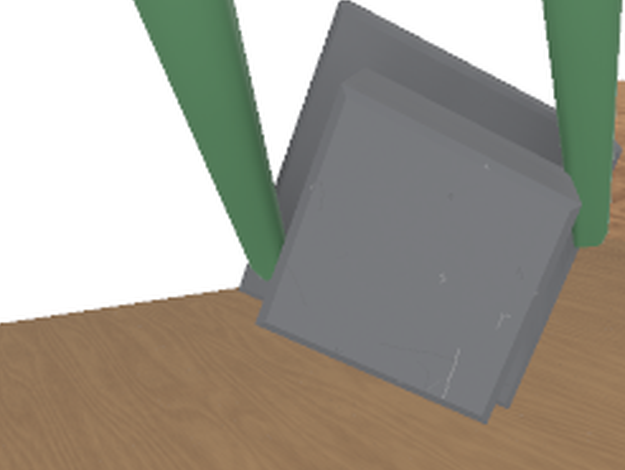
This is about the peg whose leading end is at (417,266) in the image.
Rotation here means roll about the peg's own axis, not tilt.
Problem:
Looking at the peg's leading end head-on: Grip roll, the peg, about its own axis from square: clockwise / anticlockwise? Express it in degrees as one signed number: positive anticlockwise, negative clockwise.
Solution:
-32
